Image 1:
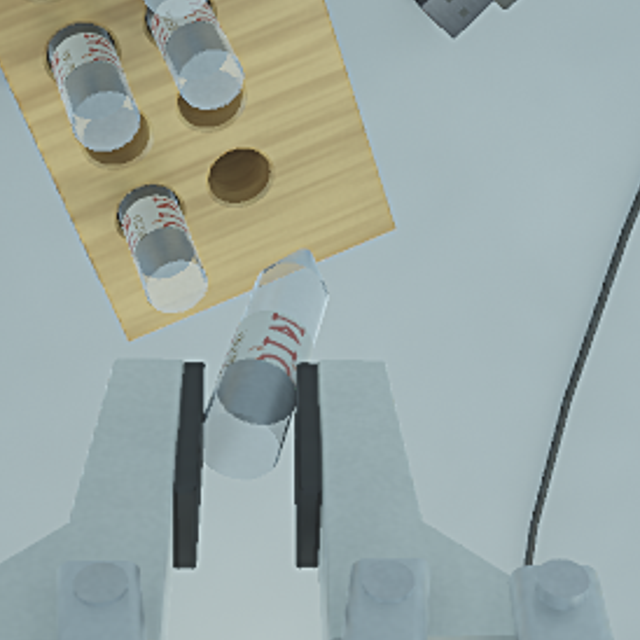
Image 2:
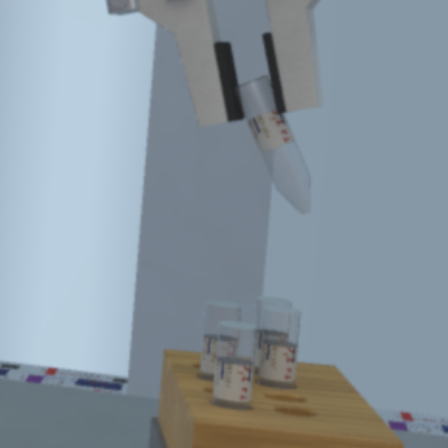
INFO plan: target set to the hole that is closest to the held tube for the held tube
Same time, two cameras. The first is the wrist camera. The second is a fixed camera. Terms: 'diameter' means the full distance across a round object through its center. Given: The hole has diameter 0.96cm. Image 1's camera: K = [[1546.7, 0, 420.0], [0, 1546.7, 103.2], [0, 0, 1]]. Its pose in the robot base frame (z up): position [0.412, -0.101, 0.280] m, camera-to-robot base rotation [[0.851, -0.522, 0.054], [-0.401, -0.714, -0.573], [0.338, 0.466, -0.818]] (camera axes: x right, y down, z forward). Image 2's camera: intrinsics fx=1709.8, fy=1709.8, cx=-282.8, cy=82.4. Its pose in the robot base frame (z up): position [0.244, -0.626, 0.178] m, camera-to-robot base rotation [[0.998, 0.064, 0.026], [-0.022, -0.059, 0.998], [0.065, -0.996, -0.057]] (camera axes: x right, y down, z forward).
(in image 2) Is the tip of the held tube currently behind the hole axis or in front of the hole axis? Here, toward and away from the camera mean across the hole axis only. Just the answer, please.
behind
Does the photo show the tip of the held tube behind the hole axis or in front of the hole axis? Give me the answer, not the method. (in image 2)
behind
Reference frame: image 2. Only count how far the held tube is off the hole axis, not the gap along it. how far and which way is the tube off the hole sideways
1.3 mm right
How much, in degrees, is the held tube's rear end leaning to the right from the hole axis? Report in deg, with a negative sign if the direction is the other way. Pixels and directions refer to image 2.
-26.9
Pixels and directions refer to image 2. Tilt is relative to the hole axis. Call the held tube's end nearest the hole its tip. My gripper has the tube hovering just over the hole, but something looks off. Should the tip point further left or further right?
Further left.
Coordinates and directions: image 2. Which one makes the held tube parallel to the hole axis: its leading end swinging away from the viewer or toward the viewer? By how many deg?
4.0° away
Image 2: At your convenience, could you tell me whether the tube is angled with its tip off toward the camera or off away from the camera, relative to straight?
Toward
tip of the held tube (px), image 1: (304, 256)
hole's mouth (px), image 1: (211, 100)
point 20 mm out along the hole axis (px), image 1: (245, 170)
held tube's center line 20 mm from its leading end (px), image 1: (268, 358)
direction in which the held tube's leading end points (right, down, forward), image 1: [0.13, -0.47, 0.87]
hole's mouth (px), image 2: (285, 397)
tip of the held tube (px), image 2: (306, 213)
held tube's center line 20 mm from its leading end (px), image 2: (273, 136)
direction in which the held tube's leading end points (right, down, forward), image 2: [0.35, 0.92, -0.16]
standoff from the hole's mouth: 45.1 mm
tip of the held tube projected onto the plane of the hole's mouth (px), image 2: (290, 395)
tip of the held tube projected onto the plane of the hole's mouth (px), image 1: (217, 84)
